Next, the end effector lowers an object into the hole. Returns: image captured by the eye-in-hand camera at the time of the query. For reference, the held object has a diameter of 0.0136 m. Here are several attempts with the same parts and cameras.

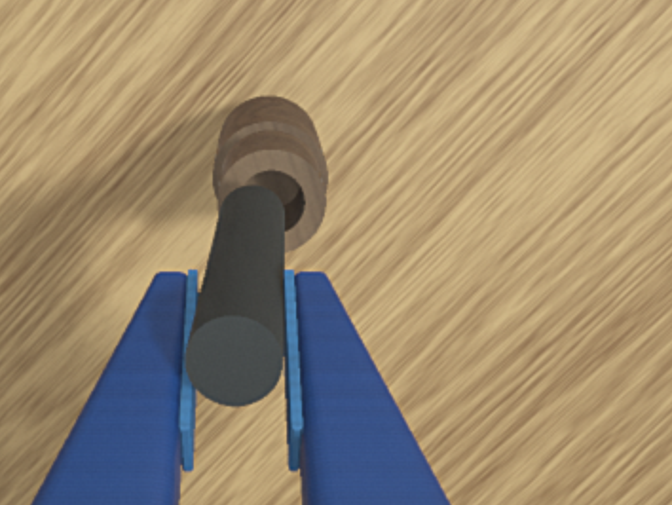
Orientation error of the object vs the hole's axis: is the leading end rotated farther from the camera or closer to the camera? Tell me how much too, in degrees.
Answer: Closer, 1°
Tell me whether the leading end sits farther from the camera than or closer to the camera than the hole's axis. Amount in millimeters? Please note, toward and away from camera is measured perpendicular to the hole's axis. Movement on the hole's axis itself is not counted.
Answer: Farther, 0.1 mm
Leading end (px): (252, 216)
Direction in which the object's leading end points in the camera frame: [0.05, -0.20, 0.98]

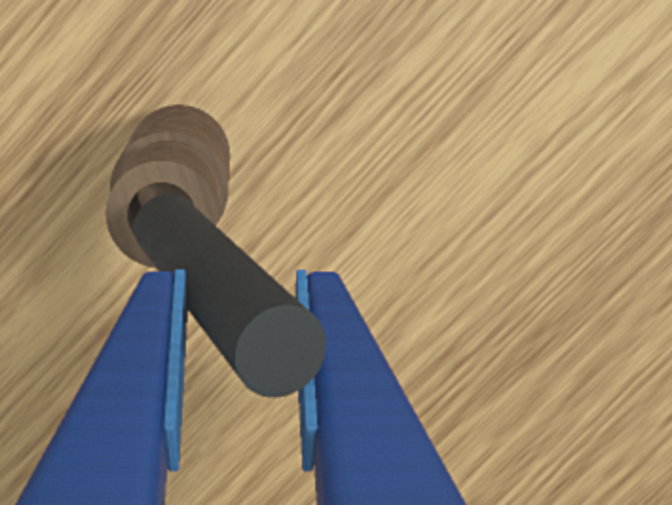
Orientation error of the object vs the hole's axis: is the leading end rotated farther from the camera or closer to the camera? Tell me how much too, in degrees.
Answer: Farther, 6°
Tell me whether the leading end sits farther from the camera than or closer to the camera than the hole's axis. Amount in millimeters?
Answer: 0.0 mm
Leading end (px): (166, 226)
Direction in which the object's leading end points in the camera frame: [-0.33, -0.16, 0.93]

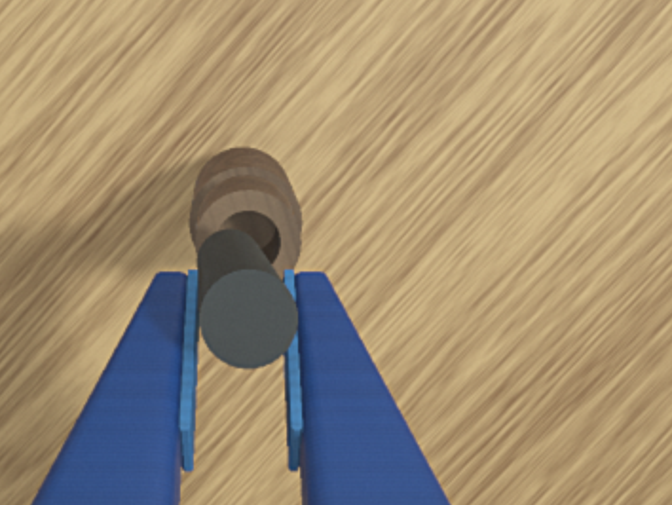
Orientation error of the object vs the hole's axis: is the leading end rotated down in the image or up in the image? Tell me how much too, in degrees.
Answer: Down, 8°
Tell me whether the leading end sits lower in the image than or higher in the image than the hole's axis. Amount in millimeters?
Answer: Lower, 0.8 mm
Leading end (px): (229, 261)
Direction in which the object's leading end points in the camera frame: [-0.05, 0.04, 1.00]

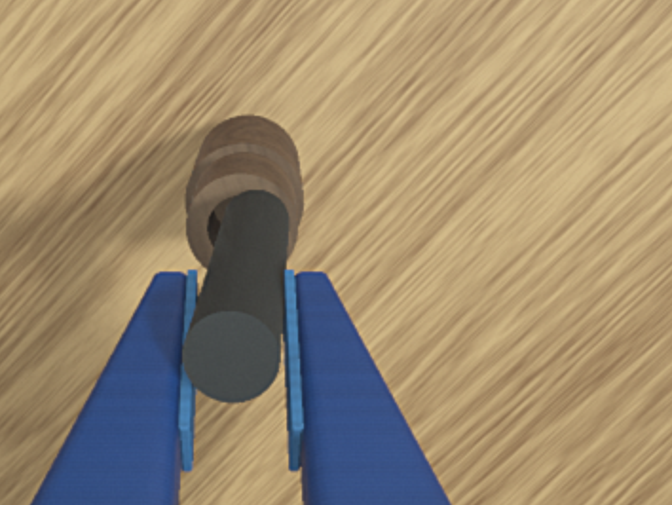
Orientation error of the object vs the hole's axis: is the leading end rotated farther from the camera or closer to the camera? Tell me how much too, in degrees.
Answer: 0°
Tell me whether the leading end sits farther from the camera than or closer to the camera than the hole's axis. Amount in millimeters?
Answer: Closer, 2.6 mm
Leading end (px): (256, 221)
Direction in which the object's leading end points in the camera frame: [0.07, -0.18, 0.98]

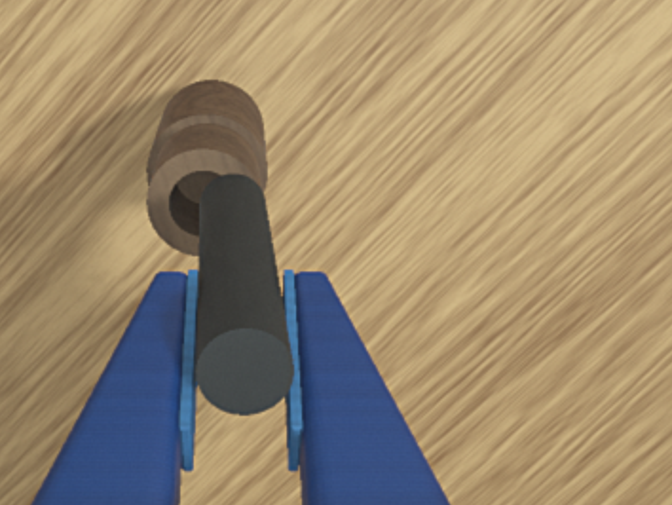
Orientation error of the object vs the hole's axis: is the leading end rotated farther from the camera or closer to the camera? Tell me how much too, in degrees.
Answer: Closer, 1°
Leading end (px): (232, 204)
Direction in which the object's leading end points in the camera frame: [-0.04, -0.27, 0.96]

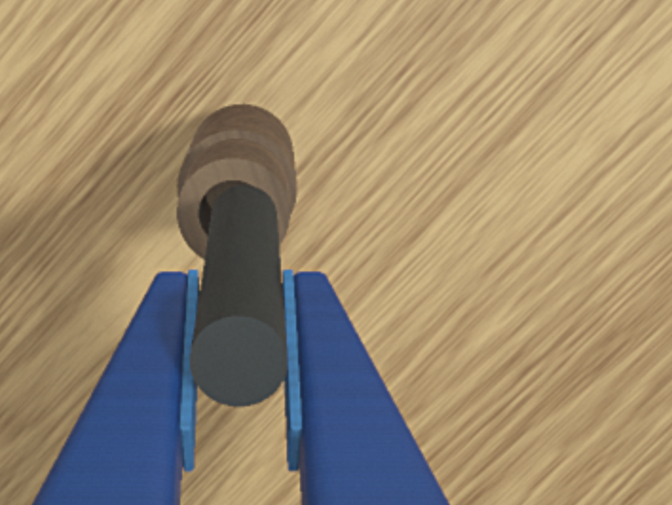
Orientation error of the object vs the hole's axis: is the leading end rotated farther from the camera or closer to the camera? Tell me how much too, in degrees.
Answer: Closer, 2°
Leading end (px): (244, 216)
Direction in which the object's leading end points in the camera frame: [0.02, -0.21, 0.98]

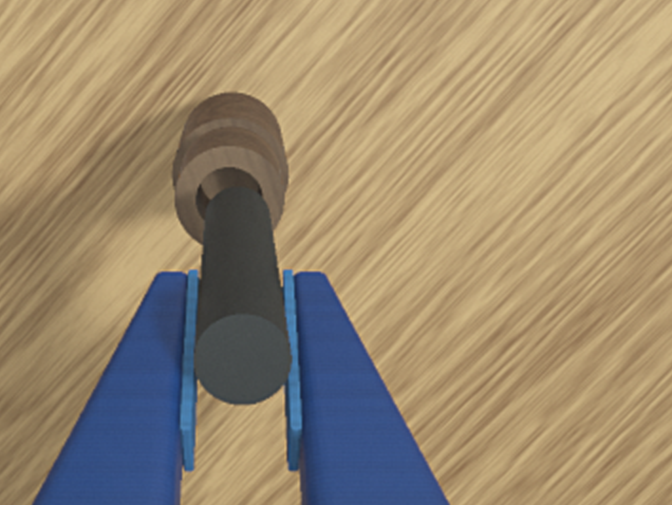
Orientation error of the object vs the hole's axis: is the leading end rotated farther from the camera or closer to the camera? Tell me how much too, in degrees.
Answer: 0°
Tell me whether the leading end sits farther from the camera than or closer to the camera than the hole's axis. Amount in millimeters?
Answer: Farther, 1.7 mm
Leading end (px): (237, 218)
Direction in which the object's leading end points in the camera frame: [-0.01, -0.20, 0.98]

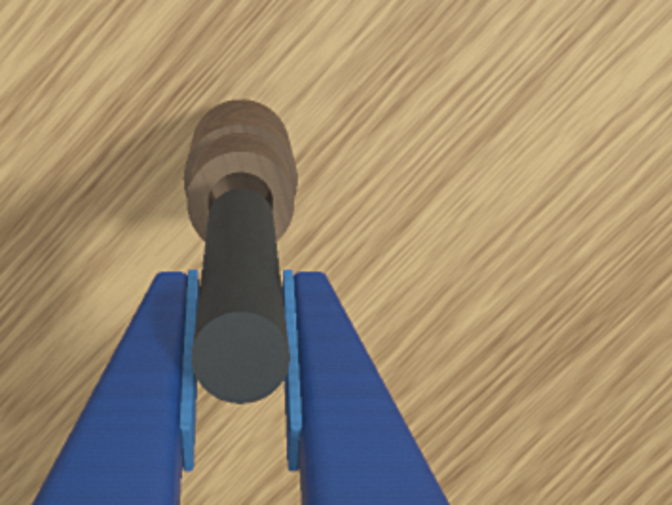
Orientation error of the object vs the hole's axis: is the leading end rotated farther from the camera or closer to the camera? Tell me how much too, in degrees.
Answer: 0°
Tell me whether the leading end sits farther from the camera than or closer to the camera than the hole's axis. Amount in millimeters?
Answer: 0.0 mm
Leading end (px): (240, 220)
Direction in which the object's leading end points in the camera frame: [0.00, -0.18, 0.98]
